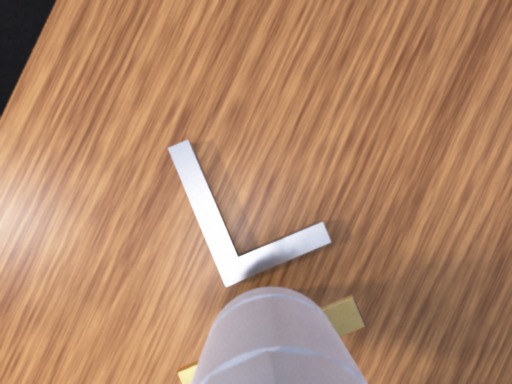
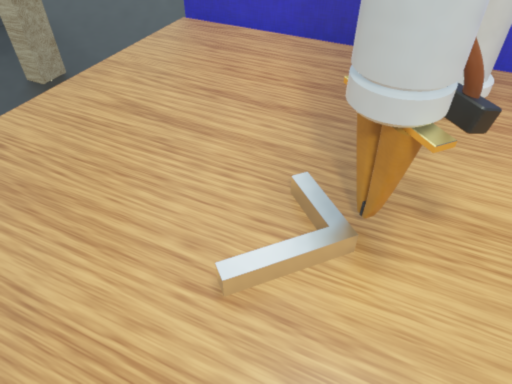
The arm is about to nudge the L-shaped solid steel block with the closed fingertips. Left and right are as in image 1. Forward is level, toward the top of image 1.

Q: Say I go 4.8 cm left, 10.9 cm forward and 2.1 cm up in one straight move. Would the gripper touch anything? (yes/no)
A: yes
